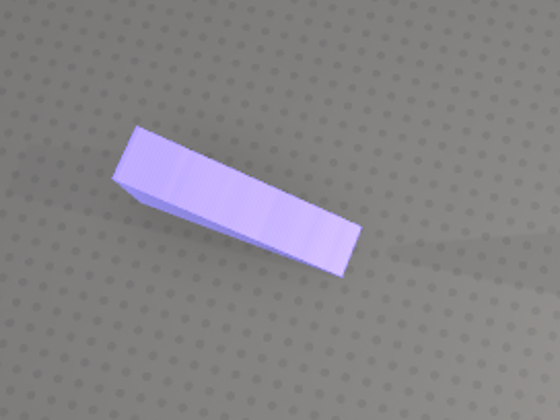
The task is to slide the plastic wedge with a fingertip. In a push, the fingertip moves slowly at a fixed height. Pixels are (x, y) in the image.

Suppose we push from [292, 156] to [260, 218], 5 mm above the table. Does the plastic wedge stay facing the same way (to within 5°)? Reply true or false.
false
